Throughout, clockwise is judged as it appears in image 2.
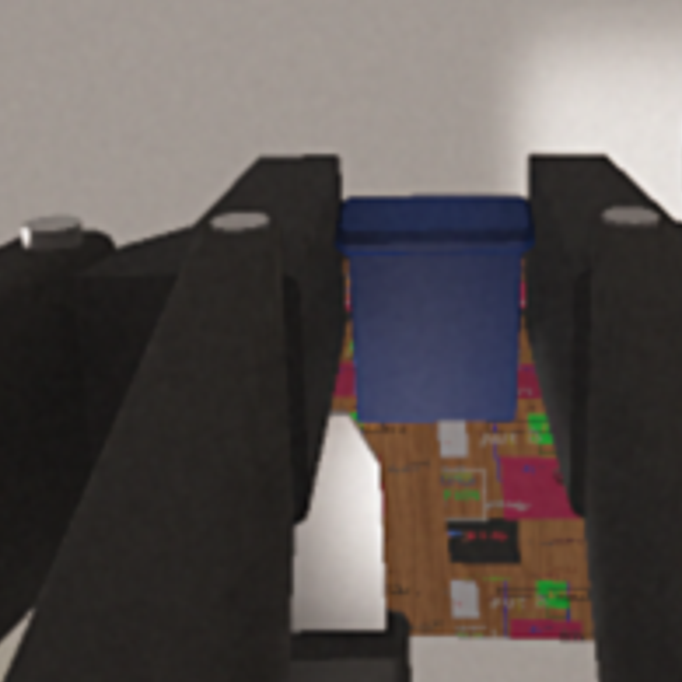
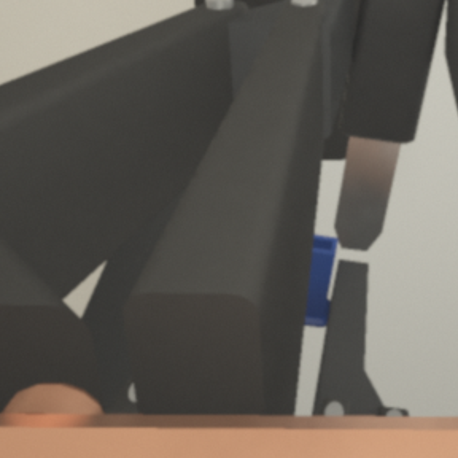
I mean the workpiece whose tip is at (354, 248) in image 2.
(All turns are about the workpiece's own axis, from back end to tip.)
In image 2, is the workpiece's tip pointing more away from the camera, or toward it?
away
